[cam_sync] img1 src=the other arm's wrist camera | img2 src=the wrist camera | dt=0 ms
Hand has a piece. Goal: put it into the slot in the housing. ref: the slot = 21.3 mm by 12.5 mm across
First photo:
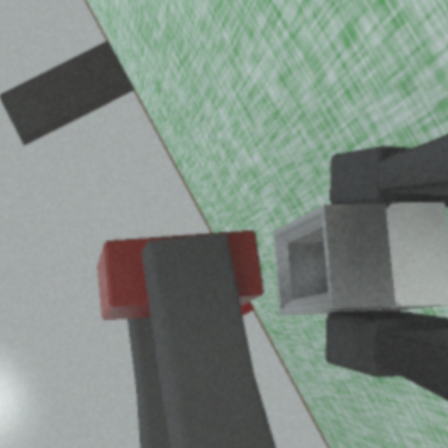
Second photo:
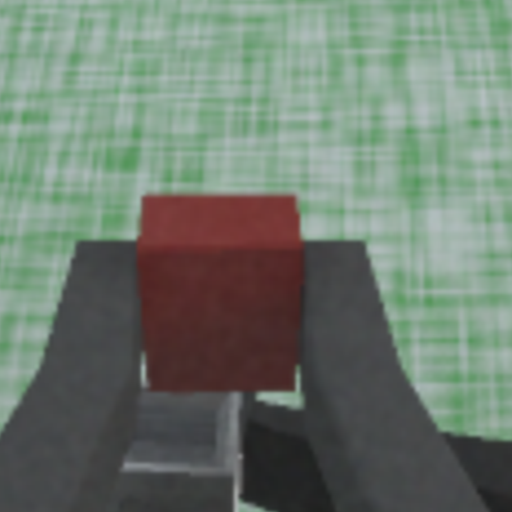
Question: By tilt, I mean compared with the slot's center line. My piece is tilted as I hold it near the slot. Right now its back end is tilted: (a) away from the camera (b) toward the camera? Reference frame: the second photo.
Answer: b
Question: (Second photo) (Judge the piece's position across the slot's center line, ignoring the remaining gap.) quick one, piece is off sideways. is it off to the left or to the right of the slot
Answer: to the right
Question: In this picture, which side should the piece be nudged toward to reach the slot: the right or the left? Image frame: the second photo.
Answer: It should be nudged toward the left.
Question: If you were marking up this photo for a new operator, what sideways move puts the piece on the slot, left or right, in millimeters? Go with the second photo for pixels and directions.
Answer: Left, 11.3 mm
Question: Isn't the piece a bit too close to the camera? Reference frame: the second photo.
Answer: Yes
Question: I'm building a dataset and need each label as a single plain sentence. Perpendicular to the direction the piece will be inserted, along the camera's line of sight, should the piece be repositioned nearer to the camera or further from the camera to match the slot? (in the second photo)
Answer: It should be repositioned further from the camera.
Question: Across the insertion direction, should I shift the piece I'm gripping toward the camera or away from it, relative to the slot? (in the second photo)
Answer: I should shift it away from the camera.
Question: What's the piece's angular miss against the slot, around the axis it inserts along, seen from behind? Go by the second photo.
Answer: 4 degrees counterclockwise
